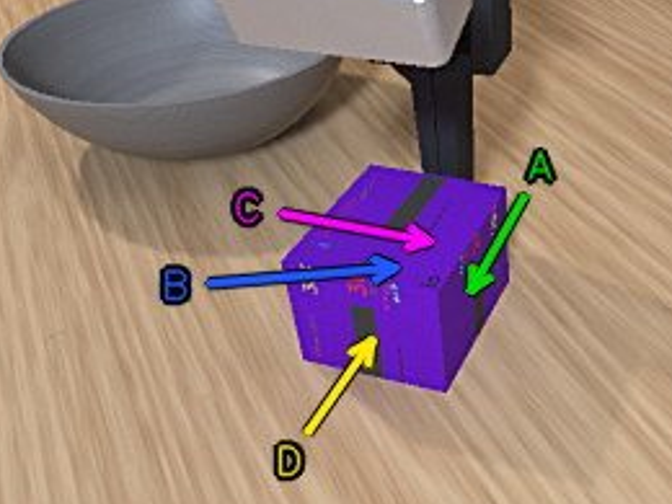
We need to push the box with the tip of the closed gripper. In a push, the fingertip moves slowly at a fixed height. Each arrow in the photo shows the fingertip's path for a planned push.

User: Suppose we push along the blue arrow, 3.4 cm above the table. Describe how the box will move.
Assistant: It slides, and turns counterclockwise by about 20° (seen from above).
